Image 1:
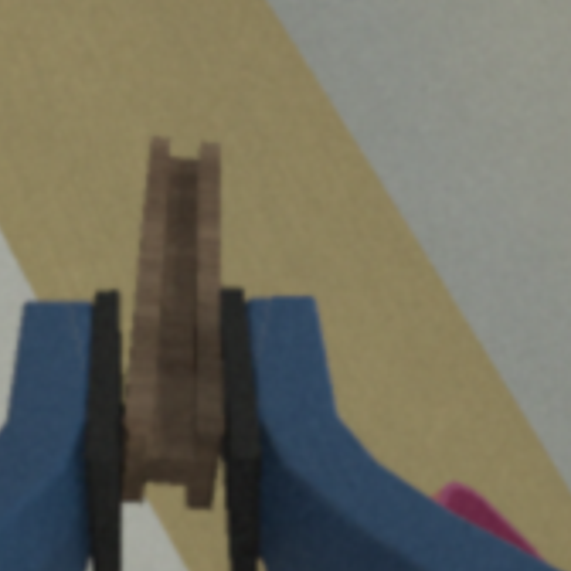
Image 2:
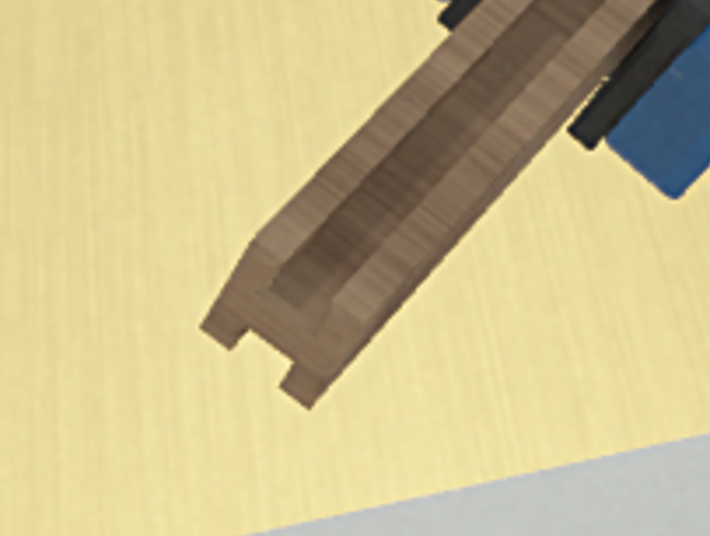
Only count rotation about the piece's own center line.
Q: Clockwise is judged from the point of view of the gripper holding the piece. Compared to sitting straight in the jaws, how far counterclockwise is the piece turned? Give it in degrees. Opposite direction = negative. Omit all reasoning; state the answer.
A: -7
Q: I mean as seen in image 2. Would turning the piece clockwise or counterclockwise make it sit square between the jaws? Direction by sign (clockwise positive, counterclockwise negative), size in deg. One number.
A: 7
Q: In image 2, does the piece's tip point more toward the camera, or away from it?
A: Toward
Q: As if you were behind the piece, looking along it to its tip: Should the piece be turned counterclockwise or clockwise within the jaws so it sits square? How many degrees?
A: Counterclockwise, 7°
